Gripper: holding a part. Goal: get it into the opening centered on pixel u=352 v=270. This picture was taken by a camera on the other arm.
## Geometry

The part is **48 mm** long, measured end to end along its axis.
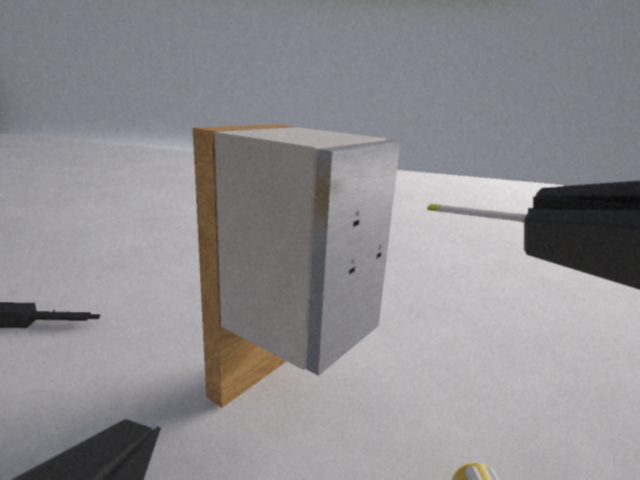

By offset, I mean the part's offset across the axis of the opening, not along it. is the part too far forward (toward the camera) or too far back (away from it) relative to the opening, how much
too far back, 8.6 mm
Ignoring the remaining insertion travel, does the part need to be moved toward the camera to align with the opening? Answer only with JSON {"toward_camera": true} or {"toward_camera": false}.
{"toward_camera": true}
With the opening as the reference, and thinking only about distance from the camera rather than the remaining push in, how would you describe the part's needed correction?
Closer to the camera
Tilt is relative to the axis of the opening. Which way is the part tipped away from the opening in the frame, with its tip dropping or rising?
dropping
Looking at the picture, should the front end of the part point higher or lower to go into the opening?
higher
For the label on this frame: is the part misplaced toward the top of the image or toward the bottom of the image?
Top
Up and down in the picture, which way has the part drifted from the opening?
Up
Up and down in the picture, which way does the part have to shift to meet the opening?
Down
